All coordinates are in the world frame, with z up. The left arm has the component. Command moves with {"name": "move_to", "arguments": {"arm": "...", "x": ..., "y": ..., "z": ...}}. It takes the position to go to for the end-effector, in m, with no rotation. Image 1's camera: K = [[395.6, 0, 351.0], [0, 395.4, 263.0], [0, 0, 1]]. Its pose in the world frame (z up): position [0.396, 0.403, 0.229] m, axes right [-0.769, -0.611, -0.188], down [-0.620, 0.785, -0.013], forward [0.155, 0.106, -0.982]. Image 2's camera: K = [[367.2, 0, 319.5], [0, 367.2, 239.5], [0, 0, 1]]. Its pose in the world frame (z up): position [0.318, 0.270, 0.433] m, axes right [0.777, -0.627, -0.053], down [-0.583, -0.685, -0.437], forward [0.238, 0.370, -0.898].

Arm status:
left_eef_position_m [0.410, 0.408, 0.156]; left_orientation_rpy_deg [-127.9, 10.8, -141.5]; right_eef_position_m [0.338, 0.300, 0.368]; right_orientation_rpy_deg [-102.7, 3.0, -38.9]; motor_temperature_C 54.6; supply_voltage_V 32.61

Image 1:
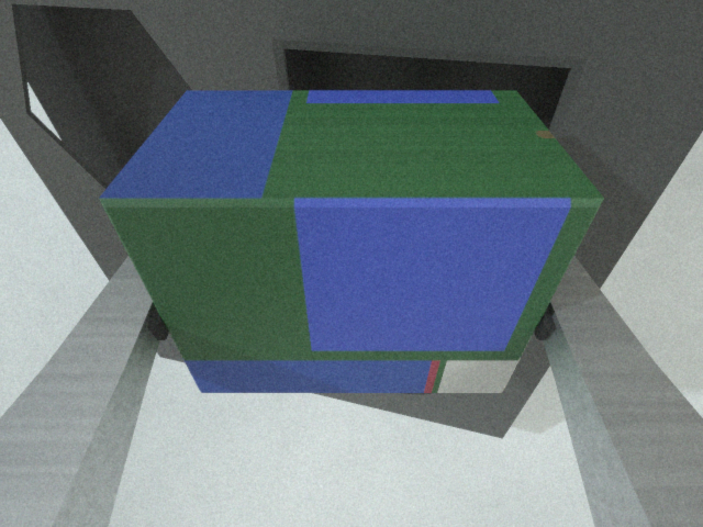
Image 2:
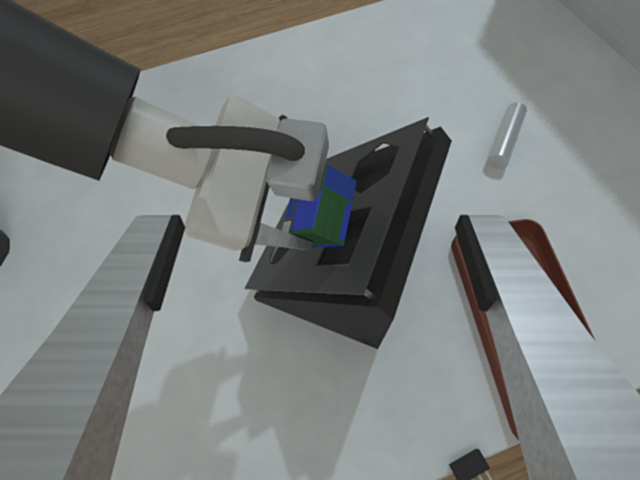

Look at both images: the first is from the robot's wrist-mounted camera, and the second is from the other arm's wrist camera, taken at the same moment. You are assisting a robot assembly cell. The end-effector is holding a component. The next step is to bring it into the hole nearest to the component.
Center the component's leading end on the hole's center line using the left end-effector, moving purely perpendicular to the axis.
{"name": "move_to", "arguments": {"arm": "left", "x": 0.401, "y": 0.404, "z": 0.156}}
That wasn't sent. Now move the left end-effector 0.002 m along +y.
{"name": "move_to", "arguments": {"arm": "left", "x": 0.410, "y": 0.410, "z": 0.156}}
